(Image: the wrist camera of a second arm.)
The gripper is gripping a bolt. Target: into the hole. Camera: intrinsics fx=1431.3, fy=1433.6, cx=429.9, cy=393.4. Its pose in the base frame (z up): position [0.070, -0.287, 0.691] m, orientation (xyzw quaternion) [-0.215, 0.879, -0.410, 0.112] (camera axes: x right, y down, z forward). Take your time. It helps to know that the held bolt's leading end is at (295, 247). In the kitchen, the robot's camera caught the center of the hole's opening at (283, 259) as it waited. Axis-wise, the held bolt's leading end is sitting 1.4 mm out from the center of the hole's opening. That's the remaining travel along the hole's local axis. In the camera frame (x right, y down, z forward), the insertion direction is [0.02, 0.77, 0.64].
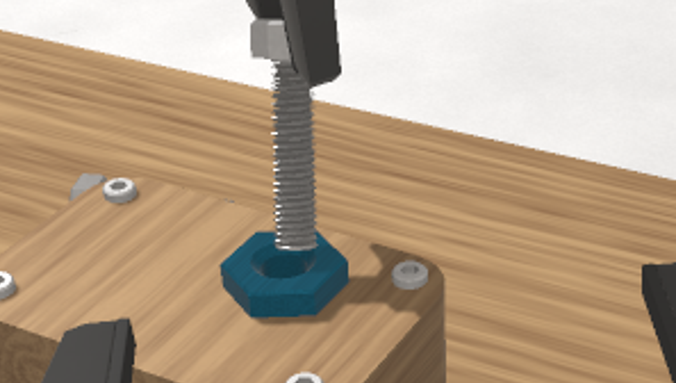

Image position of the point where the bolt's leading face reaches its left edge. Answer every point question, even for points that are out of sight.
(274, 247)

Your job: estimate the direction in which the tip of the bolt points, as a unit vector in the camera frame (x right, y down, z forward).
[-0.01, 0.97, 0.26]

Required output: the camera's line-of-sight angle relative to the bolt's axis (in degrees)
80.8°

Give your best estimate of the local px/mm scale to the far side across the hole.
4.1

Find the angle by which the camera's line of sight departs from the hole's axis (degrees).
56.0°

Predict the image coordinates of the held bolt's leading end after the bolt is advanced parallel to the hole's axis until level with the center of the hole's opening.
(296, 255)

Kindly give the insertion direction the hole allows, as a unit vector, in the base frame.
[0.00, 0.00, -1.00]

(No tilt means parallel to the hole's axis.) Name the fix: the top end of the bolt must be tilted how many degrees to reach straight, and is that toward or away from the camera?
24.3 degrees toward the camera

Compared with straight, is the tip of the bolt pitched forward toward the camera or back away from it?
The tip is pitched forward toward the camera.

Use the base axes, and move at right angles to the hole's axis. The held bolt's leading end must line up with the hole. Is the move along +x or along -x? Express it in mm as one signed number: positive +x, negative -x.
1.1

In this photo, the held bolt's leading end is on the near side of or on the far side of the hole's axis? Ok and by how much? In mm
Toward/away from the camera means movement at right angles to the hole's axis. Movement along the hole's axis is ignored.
Far side, 0.6 mm

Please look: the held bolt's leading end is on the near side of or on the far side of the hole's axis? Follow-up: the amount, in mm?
Far side, 0.6 mm

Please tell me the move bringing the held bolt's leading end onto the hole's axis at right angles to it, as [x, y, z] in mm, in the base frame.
[1.1, 1.6, 0.0]

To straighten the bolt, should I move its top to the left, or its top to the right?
Top to the left

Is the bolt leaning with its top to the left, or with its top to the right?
Top to the right

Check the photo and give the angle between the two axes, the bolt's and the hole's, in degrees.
24.7°
